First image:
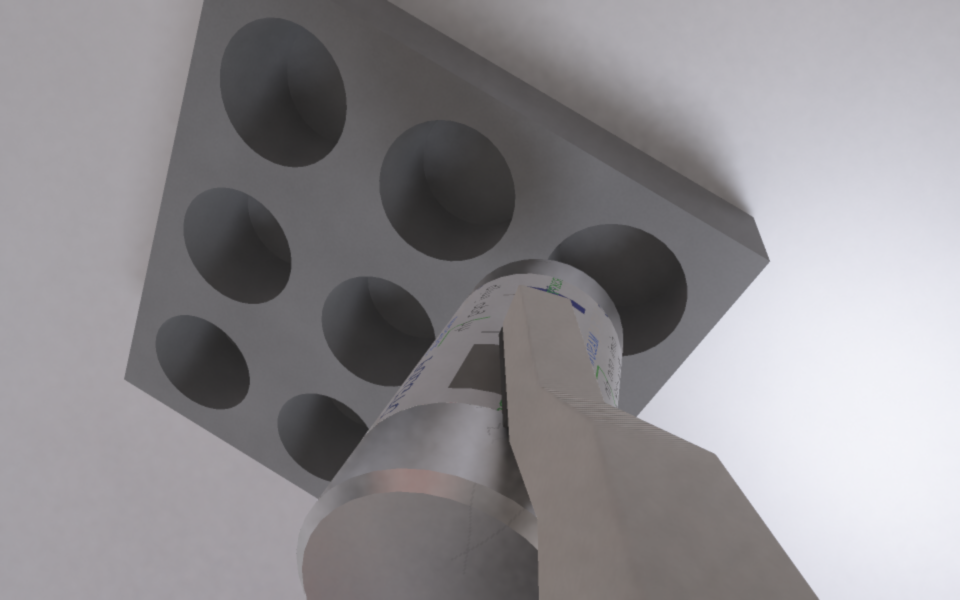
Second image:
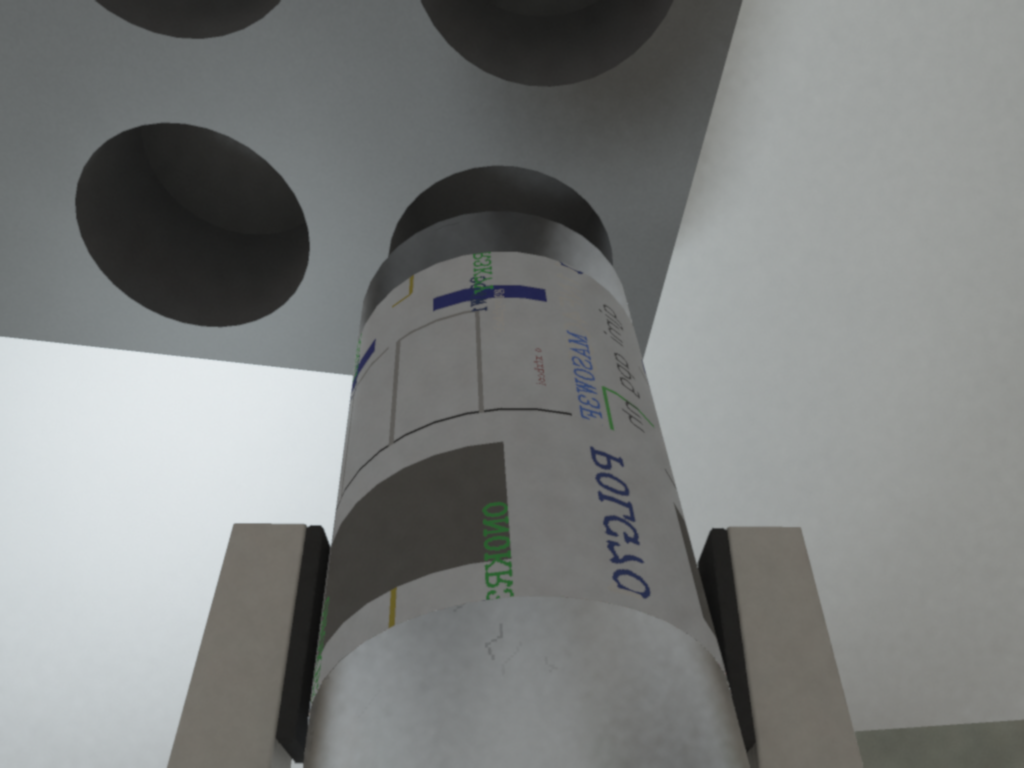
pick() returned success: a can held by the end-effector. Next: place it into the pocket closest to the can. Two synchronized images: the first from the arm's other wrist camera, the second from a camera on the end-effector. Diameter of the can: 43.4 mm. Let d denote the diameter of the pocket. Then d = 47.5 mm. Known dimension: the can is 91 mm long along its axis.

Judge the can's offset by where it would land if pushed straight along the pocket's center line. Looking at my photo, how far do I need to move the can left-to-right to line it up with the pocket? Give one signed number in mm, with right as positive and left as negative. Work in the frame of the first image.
+16.1 mm

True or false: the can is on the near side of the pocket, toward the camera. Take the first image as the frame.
True

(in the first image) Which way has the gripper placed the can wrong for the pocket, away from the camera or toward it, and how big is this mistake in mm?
Toward the camera, 2.2 mm.

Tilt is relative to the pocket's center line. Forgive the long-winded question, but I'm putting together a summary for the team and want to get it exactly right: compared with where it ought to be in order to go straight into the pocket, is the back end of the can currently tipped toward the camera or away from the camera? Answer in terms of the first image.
Toward
